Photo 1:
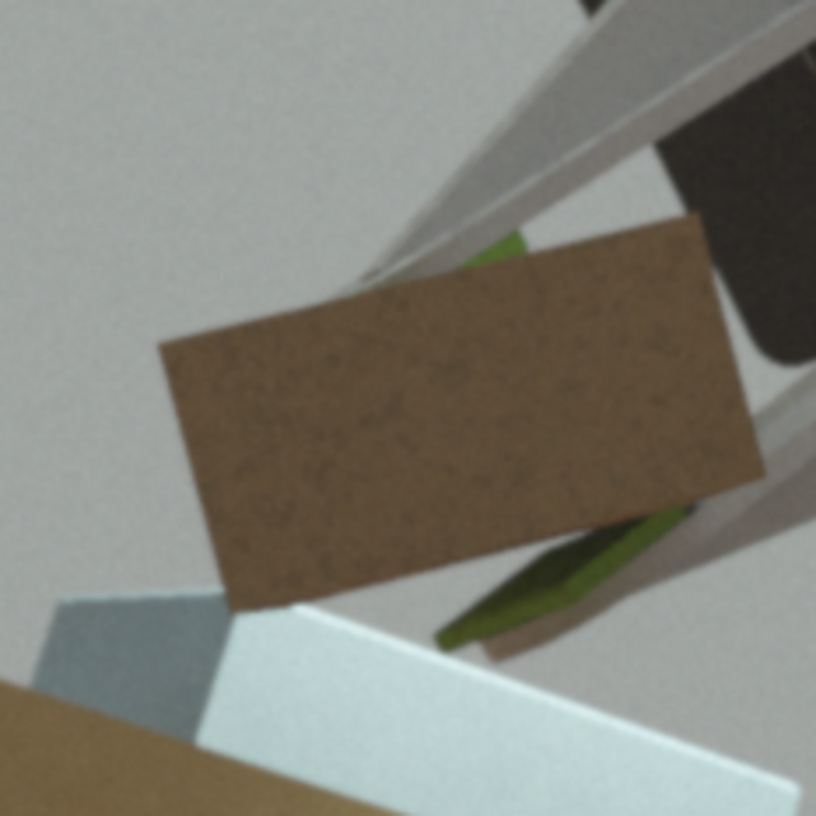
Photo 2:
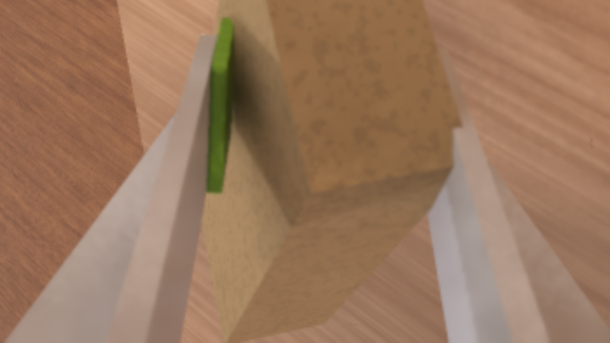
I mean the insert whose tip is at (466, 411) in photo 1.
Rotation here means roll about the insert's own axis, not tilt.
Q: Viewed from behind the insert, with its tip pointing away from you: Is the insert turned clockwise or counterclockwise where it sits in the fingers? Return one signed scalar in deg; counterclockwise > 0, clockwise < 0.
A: 16
